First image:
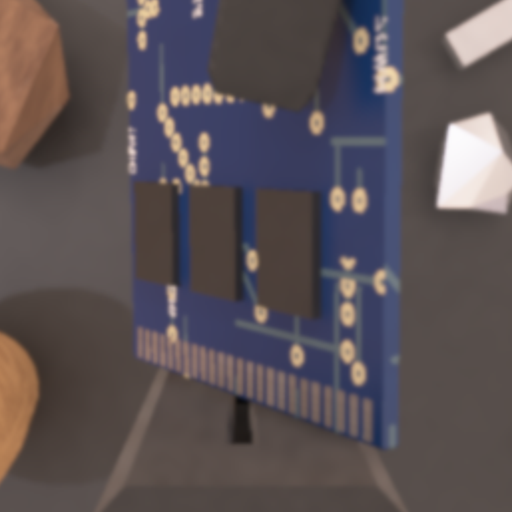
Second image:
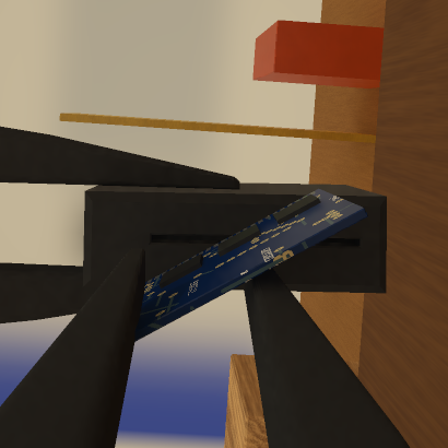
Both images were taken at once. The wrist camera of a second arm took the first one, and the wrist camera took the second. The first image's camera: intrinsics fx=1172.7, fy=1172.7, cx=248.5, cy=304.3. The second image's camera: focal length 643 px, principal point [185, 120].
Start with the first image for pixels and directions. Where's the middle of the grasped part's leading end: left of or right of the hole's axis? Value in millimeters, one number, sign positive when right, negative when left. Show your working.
Leading end at [242, 395], hole at [242, 392]
Gap along the axis ≈ 0.9 mm
Pushed straight in, it lands at [242, 403]
Its miss has a component of 0.5 px right
Scale that way ≈ 9.5 px/mm
Offset = 0.5 / 9.5 = 0.1 mm
So: 0.1
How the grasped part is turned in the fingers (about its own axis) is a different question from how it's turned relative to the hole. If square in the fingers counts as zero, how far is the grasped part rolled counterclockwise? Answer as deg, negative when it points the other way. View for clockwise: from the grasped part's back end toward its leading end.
30
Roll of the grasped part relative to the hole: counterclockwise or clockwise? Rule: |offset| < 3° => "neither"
Counterclockwise
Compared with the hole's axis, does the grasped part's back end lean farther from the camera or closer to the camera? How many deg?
2° closer
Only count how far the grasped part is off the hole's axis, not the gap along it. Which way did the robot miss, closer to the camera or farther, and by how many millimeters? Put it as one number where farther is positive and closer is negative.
-6.6 mm
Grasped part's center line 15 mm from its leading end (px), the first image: [241, 249]
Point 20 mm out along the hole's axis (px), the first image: [242, 206]
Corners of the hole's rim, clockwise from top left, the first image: [234, 358], [249, 358], [253, 442], [231, 442]
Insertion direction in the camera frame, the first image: [0.00, 0.99, 0.10]
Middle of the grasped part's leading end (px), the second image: [228, 241]
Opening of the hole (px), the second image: [255, 240]
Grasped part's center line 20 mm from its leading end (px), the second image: [229, 255]
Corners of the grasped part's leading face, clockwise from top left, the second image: [137, 286], [316, 189], [319, 195], [140, 292]
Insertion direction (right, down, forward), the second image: [0.02, 0.03, 1.00]
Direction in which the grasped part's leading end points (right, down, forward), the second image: [0.05, 0.04, 1.00]
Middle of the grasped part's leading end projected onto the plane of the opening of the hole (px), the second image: [228, 240]
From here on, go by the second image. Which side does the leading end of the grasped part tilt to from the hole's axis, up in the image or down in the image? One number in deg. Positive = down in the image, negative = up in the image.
0
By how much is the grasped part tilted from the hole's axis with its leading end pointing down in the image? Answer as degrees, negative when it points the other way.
0
